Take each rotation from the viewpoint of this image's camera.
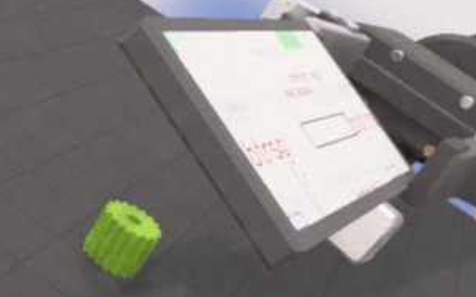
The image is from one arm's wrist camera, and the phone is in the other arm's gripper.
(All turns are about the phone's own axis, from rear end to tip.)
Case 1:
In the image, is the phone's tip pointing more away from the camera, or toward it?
Toward

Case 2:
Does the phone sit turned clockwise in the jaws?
Yes
